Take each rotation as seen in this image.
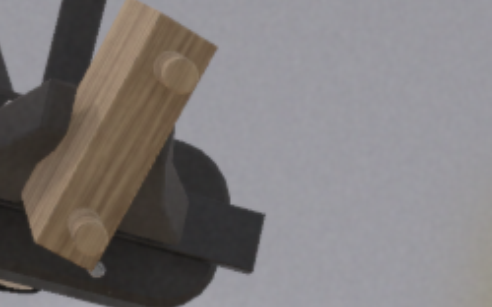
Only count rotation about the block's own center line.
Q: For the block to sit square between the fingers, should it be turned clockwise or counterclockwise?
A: Counterclockwise
